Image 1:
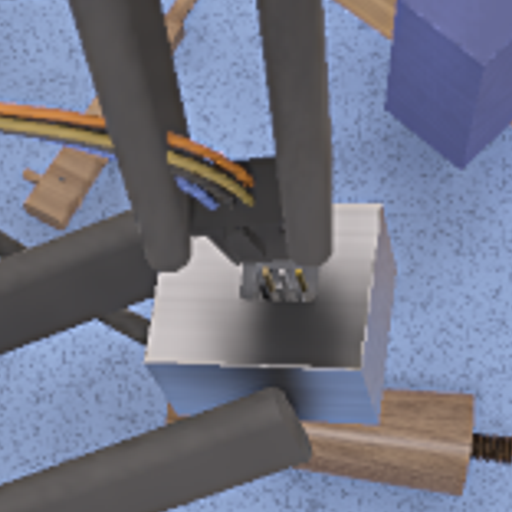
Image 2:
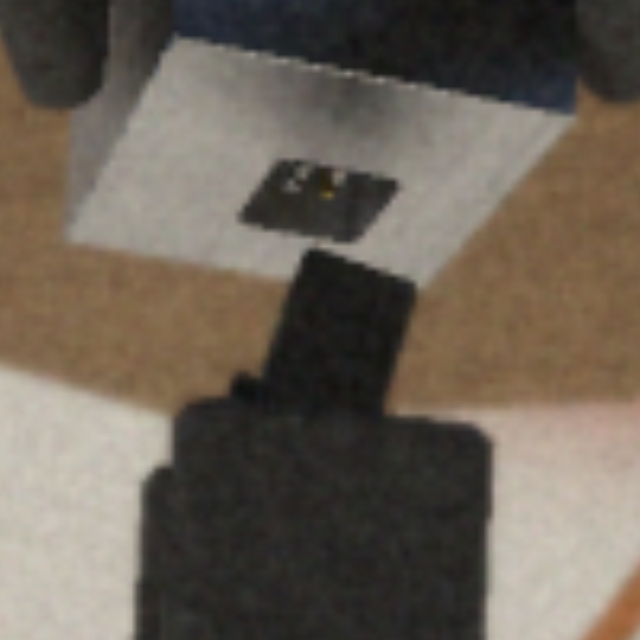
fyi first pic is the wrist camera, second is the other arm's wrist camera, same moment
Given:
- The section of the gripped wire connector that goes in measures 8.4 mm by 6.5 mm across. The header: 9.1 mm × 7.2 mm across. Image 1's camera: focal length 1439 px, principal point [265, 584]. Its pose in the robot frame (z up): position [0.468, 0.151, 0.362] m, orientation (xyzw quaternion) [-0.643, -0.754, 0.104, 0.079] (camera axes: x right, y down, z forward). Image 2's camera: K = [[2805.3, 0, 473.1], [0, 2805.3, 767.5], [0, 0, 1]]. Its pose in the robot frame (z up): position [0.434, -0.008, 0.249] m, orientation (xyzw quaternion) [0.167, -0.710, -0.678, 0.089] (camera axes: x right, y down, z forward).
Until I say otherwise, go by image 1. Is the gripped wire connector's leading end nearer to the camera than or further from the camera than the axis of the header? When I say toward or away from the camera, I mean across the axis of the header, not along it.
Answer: further
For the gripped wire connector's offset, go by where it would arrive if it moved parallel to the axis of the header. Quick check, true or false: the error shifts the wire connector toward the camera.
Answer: False
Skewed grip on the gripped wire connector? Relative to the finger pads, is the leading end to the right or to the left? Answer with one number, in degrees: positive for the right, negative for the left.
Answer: 9
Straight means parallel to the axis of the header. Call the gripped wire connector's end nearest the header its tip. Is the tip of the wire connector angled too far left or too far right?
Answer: Too far right
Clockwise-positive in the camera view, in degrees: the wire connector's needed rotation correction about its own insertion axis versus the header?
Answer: 7°
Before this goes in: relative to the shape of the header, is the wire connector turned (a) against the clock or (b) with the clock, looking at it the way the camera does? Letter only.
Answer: a
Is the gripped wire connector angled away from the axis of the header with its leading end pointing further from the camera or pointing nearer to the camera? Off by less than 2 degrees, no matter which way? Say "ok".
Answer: further
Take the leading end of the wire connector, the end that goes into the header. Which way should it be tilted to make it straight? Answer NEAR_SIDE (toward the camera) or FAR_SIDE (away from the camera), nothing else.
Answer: NEAR_SIDE
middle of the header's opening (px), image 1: [280, 272]
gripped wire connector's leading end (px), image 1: [268, 234]
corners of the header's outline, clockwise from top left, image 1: [246, 244], [322, 245], [315, 301], [238, 299]
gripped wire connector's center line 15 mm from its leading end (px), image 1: [234, 193]
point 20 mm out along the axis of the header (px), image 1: [244, 178]
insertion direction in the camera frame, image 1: [0.20, 0.28, 0.94]
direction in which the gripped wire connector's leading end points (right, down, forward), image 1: [0.23, 0.04, 0.97]
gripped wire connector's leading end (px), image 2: [350, 295]
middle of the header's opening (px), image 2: [318, 202]
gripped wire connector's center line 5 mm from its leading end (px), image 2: [325, 375]
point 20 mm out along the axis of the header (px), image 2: [300, 550]
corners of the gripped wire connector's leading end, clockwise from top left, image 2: [307, 240], [423, 282], [390, 346], [280, 307]
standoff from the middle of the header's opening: 5.4 mm
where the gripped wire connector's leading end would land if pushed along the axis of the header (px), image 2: [354, 204]
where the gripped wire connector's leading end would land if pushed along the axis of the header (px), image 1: [276, 257]
